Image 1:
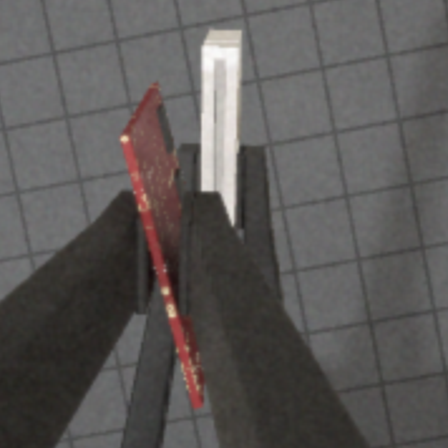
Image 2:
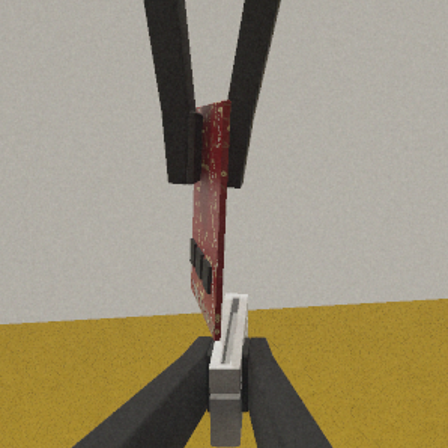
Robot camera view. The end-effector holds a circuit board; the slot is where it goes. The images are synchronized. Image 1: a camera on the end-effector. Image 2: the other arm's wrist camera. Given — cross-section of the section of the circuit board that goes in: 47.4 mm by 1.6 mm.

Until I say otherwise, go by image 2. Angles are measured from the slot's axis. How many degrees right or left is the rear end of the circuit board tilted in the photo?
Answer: 3° right.
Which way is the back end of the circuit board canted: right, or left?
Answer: It's canted right.
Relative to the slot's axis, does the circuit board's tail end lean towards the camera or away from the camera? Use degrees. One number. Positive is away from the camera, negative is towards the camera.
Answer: 4
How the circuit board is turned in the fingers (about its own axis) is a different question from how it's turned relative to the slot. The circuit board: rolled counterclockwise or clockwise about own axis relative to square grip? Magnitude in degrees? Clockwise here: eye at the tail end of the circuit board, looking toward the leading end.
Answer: Counterclockwise, 15 deg
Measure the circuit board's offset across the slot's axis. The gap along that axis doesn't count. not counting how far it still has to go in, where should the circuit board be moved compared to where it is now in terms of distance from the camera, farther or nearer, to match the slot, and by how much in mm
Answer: farther, 3 mm
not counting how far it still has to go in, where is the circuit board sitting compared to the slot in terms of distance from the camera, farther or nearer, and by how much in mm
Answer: nearer, 3 mm
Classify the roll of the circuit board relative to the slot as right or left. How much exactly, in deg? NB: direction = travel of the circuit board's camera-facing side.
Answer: Right, 15 deg
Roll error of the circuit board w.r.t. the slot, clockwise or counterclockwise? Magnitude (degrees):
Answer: Counterclockwise, 15 deg
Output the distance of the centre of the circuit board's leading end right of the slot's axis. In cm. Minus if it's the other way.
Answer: -0.8
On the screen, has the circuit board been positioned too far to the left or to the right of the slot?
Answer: It has been positioned too far to the left.
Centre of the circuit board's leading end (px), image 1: (181, 185)
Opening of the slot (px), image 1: (218, 163)
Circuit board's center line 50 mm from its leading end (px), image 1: (165, 264)
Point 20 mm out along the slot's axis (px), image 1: (212, 194)
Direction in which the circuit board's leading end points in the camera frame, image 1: [-0.04, -0.20, 0.98]
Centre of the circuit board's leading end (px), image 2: (203, 311)
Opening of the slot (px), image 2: (231, 325)
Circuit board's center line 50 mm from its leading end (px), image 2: (209, 128)
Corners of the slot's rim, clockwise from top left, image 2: (232, 296), (239, 296), (229, 363), (220, 363)
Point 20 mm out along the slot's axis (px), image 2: (230, 260)
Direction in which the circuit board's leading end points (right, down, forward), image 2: [-0.08, 0.97, 0.25]
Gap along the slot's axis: 0.6 cm
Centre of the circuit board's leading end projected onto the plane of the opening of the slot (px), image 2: (204, 330)
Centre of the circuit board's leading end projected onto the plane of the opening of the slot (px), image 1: (184, 177)
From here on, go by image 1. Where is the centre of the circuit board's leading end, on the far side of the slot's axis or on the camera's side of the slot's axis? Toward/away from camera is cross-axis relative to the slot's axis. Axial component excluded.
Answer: Far side
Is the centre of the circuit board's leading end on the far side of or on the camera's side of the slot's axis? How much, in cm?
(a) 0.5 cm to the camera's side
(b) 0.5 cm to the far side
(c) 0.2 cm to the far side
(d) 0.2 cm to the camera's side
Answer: b
